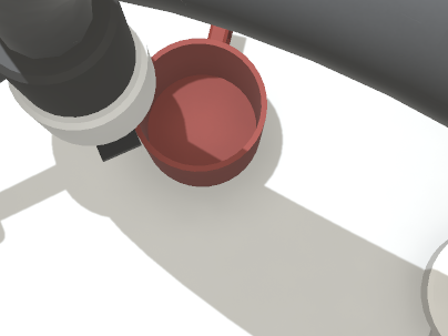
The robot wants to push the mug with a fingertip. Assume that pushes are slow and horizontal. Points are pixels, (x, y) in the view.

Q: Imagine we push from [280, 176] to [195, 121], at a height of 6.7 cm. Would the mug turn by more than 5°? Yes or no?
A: Yes
